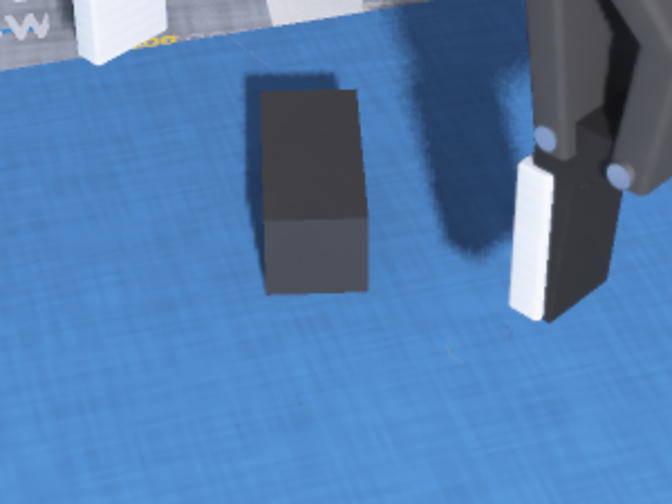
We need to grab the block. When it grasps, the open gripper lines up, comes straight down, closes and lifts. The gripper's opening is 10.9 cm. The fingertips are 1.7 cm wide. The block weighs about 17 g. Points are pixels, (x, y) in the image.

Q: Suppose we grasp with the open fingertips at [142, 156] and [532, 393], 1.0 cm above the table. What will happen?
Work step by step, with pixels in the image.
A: Way in: clear.
The fingers overlap it by 1.0 cm from their tips.
They meet a corner or a slope.
That's too steep for friction to hold.
Answer: It slips out as the fingers close.
